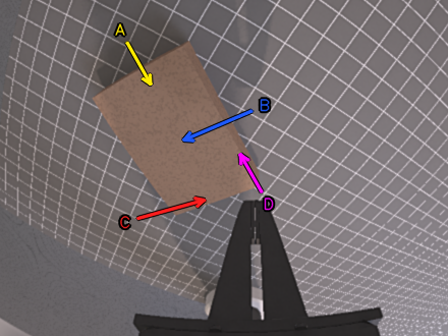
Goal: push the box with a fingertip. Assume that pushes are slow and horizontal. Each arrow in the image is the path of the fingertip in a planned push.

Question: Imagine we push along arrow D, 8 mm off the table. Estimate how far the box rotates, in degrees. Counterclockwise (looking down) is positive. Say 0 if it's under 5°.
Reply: 11

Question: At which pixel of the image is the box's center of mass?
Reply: (179, 137)
